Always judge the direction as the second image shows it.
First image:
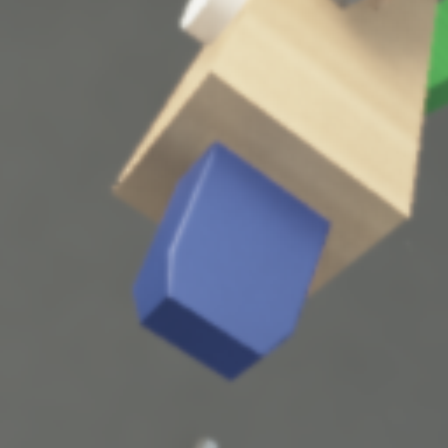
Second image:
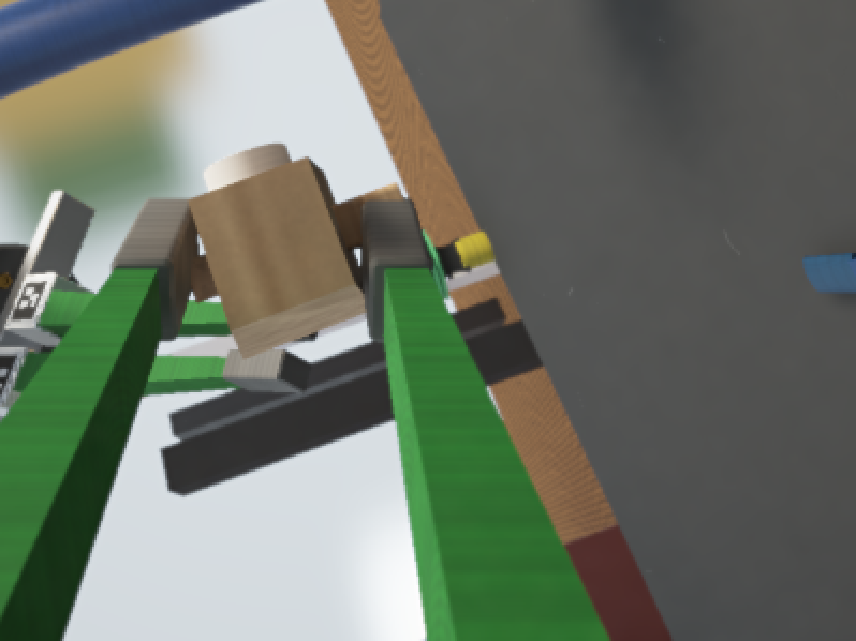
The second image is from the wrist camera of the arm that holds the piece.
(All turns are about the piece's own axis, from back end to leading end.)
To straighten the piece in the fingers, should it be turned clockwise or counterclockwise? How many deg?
20 deg clockwise
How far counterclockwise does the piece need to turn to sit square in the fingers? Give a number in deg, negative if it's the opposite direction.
-20
